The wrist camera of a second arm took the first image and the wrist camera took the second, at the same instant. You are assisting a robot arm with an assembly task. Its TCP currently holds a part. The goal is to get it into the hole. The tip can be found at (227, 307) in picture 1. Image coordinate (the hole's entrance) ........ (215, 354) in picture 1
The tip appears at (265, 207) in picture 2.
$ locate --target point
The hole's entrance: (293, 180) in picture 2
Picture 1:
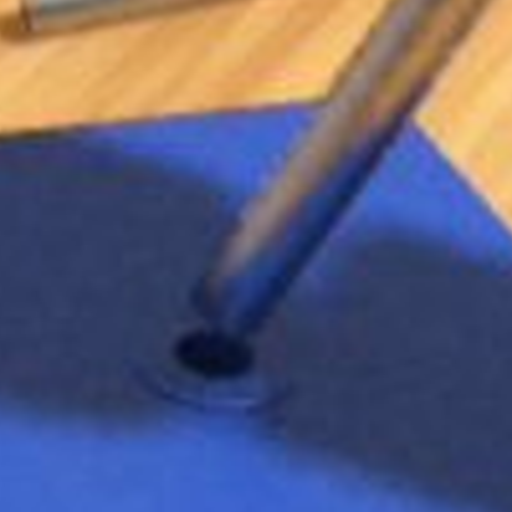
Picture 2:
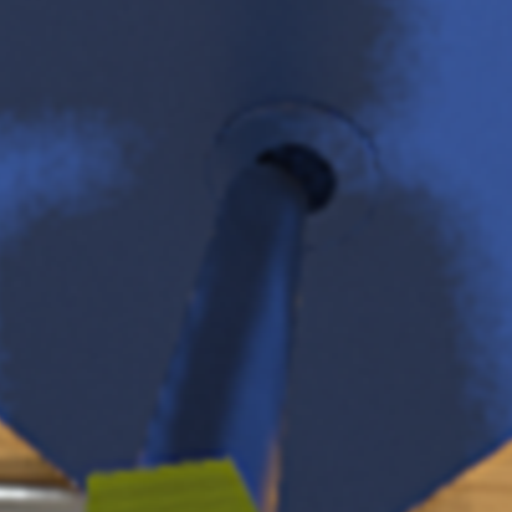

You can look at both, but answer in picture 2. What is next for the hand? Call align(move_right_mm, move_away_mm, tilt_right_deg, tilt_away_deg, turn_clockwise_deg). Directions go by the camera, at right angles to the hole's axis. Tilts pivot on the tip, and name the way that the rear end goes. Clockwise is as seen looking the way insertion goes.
align(2.7, -0.5, 2, 20, 0)
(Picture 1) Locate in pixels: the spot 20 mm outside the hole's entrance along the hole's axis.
(240, 202)
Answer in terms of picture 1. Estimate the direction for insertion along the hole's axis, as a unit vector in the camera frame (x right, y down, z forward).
[-0.23, 0.81, 0.54]
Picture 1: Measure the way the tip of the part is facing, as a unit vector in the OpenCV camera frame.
[-0.55, 0.65, 0.53]
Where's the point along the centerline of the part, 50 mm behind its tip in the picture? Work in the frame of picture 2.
(226, 386)
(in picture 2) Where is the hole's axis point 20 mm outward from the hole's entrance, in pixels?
(285, 304)
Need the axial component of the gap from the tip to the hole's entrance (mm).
4.6 mm
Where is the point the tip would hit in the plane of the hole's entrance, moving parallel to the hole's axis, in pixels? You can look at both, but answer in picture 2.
(267, 181)
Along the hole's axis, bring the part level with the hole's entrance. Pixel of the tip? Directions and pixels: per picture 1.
(221, 341)
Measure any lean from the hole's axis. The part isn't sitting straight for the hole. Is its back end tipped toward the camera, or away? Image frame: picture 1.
Toward
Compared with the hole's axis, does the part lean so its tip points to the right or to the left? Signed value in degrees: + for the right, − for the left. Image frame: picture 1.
-20
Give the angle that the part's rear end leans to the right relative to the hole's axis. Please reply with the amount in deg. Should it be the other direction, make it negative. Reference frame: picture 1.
20
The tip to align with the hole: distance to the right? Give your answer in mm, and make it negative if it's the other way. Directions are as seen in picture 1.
-0.4
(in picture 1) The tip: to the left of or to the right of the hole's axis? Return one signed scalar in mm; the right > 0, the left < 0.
0.4
